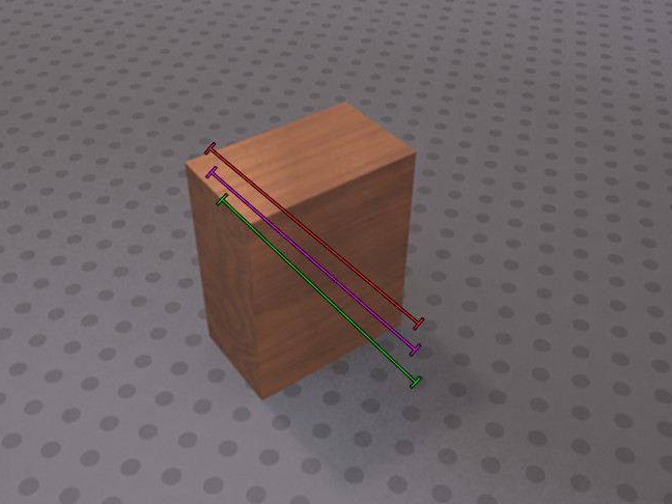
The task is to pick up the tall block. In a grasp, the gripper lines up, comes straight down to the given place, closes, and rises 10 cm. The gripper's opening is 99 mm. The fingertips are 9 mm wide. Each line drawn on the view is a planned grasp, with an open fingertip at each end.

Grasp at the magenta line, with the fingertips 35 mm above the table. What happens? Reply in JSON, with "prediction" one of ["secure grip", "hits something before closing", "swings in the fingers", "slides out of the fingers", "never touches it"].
{"prediction": "secure grip"}
